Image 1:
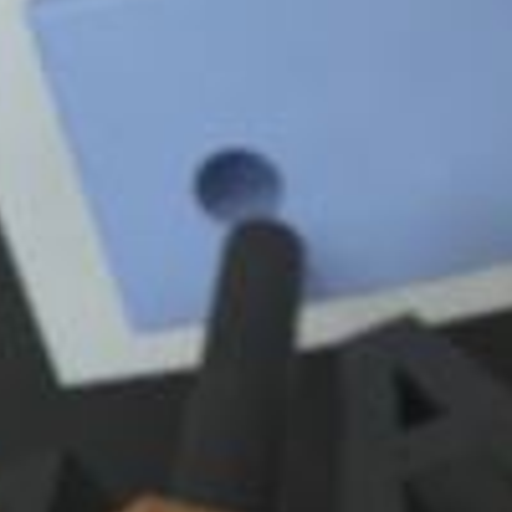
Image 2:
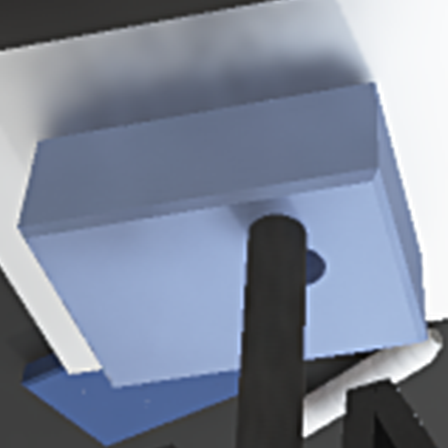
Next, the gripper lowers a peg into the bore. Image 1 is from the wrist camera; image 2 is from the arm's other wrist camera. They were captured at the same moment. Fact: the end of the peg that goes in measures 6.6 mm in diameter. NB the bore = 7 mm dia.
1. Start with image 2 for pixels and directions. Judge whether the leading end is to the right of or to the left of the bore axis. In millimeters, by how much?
Left, 2 mm
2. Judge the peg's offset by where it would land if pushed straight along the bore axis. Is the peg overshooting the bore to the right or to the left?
left
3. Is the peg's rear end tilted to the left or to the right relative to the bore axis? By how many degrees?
0°
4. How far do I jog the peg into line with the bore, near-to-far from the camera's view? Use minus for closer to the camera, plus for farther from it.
+6 mm
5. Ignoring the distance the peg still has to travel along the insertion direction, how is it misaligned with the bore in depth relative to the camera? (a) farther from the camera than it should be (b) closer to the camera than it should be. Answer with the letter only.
b
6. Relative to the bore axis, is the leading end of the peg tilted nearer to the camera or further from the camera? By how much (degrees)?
Nearer, 2°
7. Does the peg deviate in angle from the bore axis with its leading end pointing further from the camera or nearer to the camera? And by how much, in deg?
Nearer, 2°
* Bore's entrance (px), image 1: (238, 188)
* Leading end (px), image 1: (263, 253)
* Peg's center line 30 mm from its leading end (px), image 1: (228, 489)
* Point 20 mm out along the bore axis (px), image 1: (212, 331)
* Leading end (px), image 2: (277, 234)
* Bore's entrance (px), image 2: (295, 267)
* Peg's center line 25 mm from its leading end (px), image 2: (269, 424)
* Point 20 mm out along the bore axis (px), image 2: (291, 410)
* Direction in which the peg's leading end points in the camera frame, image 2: [-0.02, -0.75, 0.67]
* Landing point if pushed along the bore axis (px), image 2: (277, 232)
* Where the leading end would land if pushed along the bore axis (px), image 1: (263, 251)
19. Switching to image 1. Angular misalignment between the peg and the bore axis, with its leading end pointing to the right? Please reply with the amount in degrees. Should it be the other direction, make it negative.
0
